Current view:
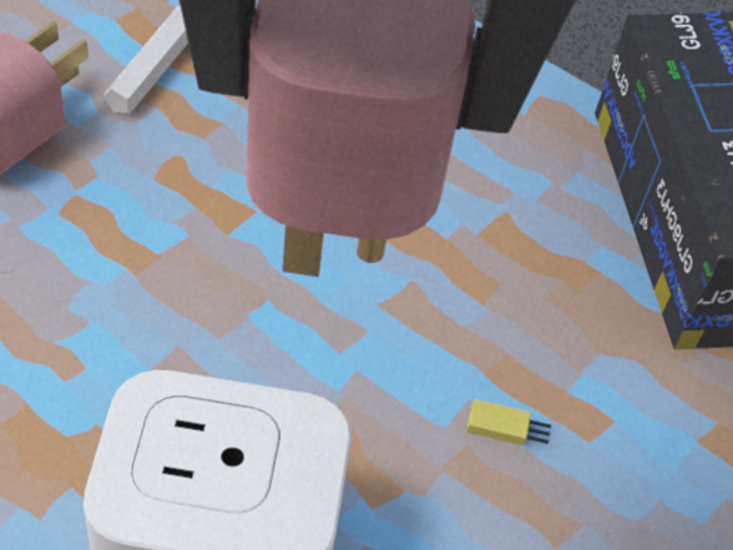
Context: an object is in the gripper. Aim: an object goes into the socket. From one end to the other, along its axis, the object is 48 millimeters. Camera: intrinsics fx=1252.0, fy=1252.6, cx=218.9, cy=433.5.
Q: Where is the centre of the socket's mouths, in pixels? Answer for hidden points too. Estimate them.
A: x=206, y=452
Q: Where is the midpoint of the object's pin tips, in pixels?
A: x=336, y=249
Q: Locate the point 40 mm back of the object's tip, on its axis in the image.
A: x=358, y=65
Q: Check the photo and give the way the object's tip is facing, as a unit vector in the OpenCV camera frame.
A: [0.00, 0.55, 0.84]
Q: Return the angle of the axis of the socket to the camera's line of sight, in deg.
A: 32.9 degrees
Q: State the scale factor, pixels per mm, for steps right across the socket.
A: 4.5
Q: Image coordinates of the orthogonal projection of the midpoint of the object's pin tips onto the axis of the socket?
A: x=207, y=226
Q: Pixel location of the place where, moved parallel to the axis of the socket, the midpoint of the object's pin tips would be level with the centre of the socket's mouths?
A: x=307, y=472
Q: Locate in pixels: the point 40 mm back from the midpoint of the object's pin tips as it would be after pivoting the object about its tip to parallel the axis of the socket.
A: x=360, y=62
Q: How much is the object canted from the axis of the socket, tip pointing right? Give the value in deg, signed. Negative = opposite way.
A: 0.3
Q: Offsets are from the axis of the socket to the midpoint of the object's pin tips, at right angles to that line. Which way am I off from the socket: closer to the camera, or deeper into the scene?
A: Closer to the camera.
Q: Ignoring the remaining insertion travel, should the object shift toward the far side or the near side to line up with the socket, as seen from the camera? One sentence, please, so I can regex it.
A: It should shift toward the far side.
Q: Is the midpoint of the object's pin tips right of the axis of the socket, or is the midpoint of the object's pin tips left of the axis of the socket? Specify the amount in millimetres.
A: right, 23 mm
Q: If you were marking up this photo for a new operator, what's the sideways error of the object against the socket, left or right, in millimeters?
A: Right, 23 mm
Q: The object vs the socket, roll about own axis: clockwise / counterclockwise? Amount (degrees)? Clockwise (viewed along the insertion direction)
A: 0.0 degrees
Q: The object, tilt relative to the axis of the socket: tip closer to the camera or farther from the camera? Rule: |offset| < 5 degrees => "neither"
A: neither
